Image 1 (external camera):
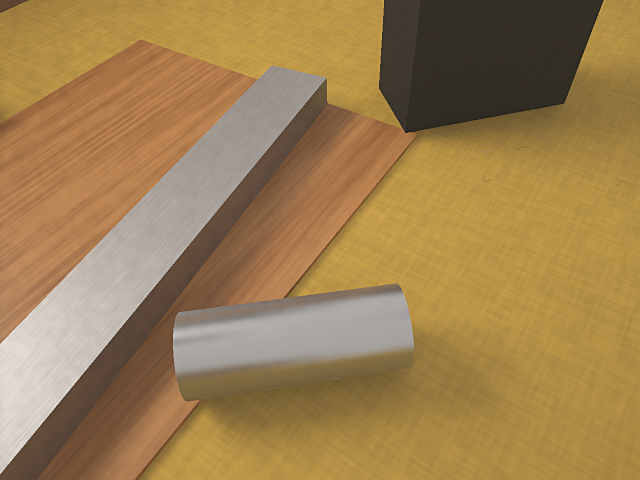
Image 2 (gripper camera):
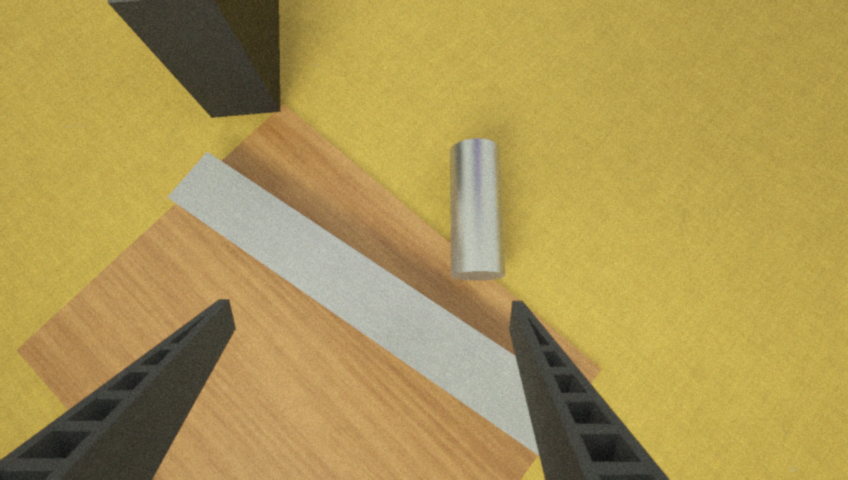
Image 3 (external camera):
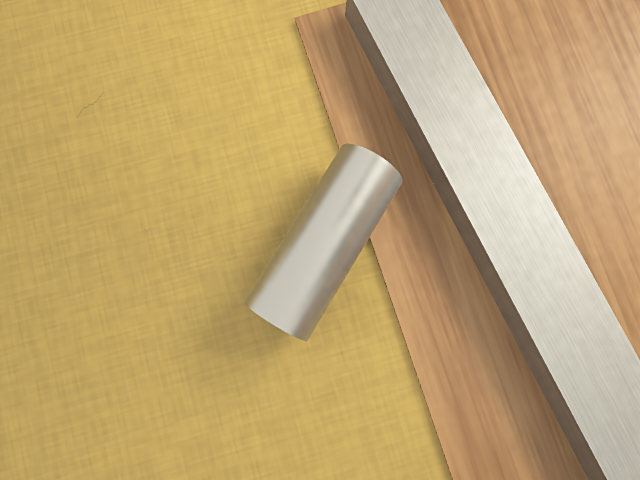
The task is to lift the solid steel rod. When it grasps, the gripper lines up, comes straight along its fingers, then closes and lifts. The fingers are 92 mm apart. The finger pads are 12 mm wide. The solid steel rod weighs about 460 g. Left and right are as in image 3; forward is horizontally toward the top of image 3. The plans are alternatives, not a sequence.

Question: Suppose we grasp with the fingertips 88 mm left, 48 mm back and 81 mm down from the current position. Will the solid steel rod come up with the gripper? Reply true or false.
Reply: false

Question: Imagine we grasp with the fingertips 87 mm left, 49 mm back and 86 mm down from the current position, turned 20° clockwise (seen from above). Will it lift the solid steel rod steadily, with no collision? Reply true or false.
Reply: false

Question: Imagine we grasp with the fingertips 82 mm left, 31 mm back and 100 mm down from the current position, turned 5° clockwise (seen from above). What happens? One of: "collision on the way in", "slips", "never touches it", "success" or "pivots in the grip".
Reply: success

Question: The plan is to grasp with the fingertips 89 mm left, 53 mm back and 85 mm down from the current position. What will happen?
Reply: It slips out of the fingers as they lift.

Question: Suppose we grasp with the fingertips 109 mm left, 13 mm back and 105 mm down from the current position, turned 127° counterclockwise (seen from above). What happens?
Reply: A finger hits the solid steel rod on the way in.

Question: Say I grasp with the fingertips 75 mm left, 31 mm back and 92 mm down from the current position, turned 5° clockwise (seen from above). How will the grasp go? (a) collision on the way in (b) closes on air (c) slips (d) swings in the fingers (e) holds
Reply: e

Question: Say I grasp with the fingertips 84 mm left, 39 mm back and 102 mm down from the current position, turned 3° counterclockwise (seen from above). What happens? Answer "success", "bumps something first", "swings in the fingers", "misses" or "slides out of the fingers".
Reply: success

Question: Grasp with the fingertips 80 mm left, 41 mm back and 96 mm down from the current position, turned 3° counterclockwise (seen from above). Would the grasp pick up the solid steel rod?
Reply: Yes

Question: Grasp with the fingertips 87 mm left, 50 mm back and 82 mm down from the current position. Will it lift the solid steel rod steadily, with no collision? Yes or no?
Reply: No

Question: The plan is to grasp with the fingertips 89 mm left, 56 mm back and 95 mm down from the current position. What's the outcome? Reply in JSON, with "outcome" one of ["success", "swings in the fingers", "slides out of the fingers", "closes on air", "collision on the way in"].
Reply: {"outcome": "success"}

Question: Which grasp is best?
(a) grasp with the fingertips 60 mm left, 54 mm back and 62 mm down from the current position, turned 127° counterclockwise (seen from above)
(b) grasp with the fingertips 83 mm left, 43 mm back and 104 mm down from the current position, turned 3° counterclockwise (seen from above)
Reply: (b)

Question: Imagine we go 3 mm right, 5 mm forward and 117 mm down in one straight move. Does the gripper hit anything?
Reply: Yes.
